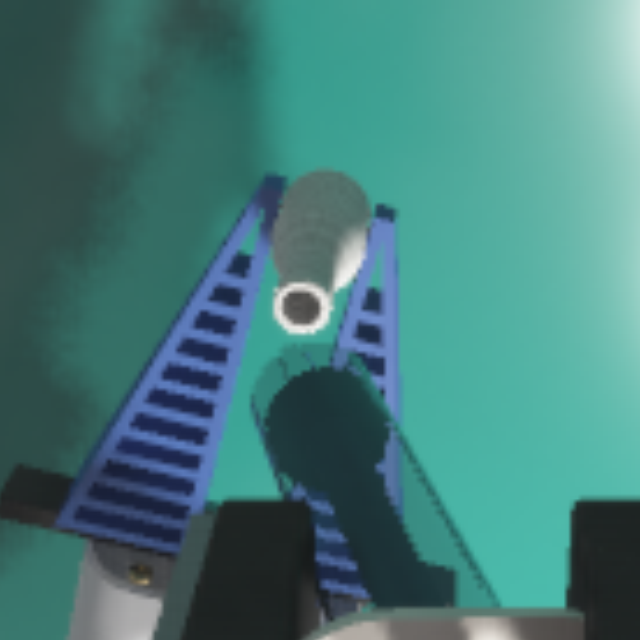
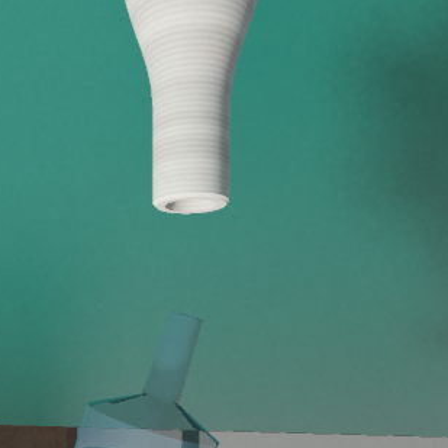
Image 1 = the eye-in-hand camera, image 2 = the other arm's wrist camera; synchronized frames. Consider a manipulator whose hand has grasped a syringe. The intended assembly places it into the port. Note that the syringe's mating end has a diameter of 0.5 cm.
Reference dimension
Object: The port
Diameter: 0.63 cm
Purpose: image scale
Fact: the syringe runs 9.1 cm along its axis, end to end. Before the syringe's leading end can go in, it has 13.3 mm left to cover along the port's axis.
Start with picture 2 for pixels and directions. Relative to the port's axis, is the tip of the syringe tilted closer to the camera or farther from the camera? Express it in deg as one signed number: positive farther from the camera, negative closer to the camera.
-2.8
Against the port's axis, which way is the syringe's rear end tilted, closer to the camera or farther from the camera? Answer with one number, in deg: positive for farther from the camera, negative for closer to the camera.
+2.8
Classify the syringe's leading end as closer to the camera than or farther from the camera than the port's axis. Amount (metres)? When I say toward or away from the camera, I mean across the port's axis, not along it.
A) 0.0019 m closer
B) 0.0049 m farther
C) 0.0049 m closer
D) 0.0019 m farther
A
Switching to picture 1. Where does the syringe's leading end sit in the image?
(293, 356)
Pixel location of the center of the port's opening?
(301, 307)
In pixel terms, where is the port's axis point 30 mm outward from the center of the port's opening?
(277, 397)
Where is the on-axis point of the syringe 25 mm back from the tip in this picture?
(330, 438)
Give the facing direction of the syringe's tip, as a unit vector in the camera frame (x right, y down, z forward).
[-0.30, -0.41, 0.86]
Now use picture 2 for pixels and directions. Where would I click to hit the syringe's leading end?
(186, 315)
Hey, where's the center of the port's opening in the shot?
(190, 205)
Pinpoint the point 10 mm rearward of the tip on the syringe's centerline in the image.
(162, 394)
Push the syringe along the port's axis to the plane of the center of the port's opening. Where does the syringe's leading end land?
(187, 202)
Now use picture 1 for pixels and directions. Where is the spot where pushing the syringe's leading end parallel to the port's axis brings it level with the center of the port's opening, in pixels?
(302, 319)
